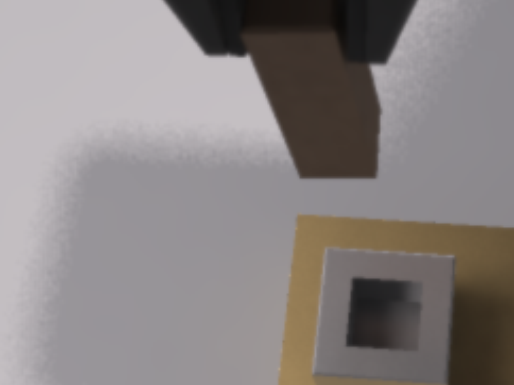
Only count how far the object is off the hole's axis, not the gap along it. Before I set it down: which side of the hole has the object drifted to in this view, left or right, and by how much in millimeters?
Left, 2.3 millimeters
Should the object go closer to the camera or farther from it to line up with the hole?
Closer
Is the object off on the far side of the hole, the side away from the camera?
Yes
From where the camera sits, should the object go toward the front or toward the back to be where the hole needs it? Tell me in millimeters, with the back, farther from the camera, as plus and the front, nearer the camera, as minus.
-10.9 mm
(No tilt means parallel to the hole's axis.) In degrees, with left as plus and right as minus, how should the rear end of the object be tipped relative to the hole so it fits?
-4°
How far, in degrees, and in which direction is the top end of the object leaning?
4° to the left
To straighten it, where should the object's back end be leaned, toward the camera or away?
It should be leaned toward the camera.
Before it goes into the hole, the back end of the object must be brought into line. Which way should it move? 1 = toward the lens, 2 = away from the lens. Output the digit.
1
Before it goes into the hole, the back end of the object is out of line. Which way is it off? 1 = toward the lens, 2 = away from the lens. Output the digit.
2
